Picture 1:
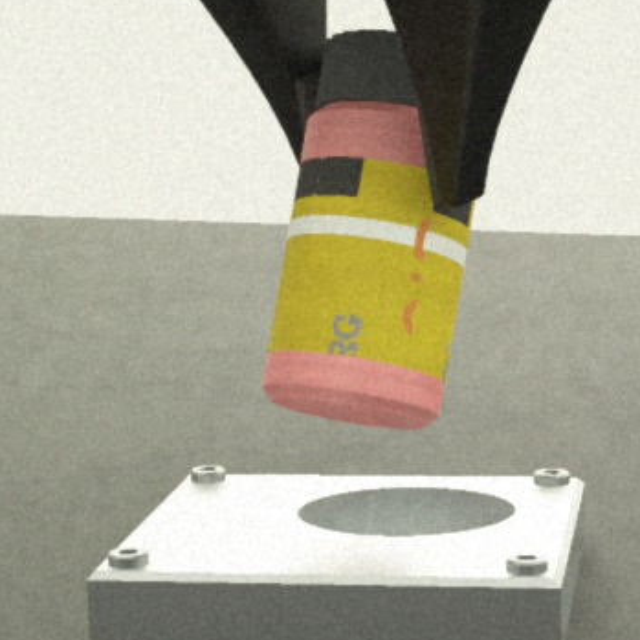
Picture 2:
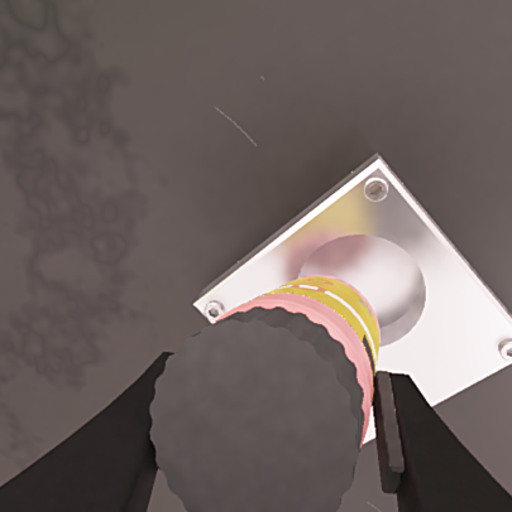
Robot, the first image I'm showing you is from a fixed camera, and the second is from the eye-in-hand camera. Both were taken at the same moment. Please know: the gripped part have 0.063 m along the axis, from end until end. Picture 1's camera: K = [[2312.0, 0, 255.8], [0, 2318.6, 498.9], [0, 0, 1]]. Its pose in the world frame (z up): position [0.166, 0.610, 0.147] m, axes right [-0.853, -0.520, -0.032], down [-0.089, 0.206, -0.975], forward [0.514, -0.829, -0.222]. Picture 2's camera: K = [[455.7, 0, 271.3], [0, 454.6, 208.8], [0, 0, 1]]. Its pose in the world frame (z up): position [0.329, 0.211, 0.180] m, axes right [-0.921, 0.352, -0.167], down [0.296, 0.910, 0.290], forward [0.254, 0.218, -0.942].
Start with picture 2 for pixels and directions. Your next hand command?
Tilt the gripped part's back end 6° right and 20° away from the camera, pivoting on its leading end. Move the gripped part 10.2 mm right and 3.8 mm toward the camera. Then slide it straight in.

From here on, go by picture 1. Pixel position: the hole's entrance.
(406,510)

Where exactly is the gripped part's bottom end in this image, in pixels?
(348,413)

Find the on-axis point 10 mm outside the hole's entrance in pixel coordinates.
(405,452)

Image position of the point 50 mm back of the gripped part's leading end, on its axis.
(396,129)

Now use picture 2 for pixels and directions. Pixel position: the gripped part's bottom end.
(321,331)

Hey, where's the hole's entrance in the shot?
(359,294)

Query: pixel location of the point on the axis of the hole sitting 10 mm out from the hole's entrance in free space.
(360,311)

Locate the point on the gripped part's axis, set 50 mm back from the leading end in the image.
(272,396)

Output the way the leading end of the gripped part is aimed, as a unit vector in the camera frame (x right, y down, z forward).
[0.26, 0.05, 0.96]

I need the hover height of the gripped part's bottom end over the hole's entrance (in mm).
15.9 mm

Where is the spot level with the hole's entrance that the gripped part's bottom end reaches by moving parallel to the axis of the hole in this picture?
(324,303)

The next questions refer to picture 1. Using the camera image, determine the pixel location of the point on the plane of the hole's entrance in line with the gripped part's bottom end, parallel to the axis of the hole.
(350,504)

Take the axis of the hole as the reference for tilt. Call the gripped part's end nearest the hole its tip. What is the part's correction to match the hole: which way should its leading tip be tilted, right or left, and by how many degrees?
Right, 11 degrees

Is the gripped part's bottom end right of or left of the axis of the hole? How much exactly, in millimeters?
Left, 9.5 mm

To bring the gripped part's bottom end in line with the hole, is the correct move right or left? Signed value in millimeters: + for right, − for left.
9.5

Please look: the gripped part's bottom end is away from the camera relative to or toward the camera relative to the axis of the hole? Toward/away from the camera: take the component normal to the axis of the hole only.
Away

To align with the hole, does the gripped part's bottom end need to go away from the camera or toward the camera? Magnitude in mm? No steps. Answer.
Toward, 5.3 mm
